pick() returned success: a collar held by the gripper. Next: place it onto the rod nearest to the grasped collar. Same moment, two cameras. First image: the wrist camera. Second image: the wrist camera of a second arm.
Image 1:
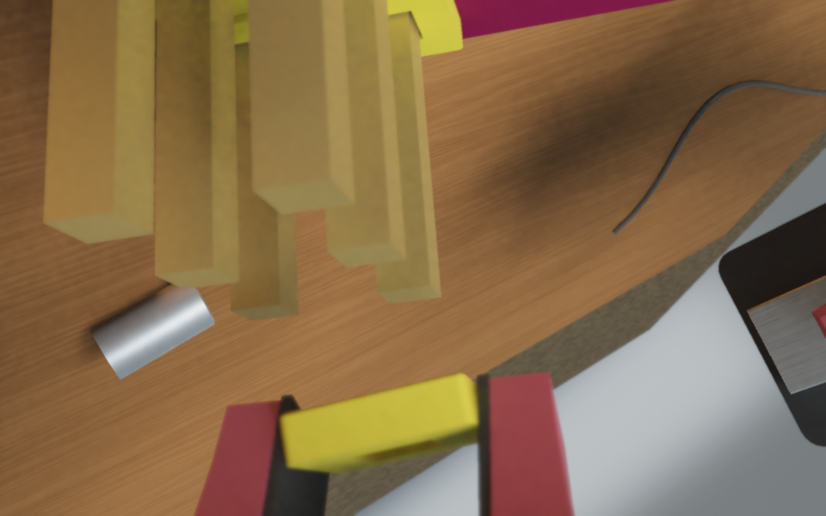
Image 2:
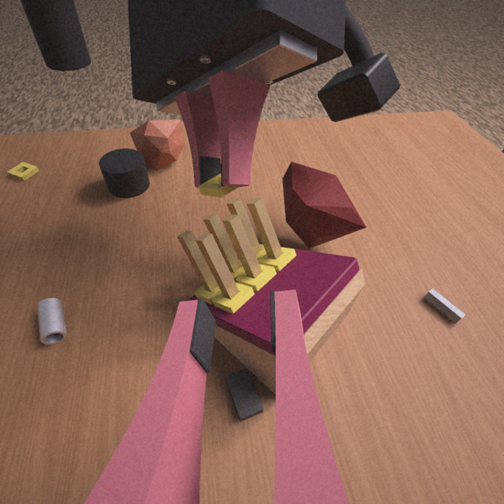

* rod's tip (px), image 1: x=367, y=255
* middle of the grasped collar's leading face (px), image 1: x=392, y=404
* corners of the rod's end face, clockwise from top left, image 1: x=327, y=251, x=390, y=242, x=406, y=259, x=346, y=267
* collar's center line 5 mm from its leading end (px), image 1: x=400, y=449
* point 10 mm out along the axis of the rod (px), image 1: x=372, y=338
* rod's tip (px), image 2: x=230, y=217
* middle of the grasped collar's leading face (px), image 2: x=223, y=188
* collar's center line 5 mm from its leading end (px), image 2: x=220, y=180
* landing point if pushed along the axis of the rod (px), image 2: x=235, y=216
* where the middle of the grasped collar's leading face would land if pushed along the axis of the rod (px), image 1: x=382, y=248

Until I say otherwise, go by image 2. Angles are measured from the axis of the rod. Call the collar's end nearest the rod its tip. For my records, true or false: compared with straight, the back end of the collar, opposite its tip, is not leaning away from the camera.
True

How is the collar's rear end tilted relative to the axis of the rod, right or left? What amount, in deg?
right, 5 degrees

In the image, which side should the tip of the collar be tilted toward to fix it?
Right

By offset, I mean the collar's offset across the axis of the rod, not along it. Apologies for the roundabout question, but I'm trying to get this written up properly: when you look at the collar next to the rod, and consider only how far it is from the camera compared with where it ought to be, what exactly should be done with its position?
Move it farther from the camera

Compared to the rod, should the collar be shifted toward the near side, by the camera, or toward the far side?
Toward the far side, 0.8 mm.

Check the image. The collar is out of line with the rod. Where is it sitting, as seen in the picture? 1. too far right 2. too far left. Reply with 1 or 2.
1

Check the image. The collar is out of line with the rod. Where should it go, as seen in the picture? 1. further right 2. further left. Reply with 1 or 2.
2
